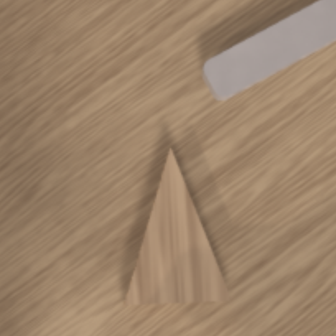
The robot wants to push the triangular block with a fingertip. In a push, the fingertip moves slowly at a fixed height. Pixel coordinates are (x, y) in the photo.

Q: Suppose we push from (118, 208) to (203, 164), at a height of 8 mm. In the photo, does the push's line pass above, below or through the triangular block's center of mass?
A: Above it

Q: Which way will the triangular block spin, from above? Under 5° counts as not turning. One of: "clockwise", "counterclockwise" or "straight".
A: clockwise
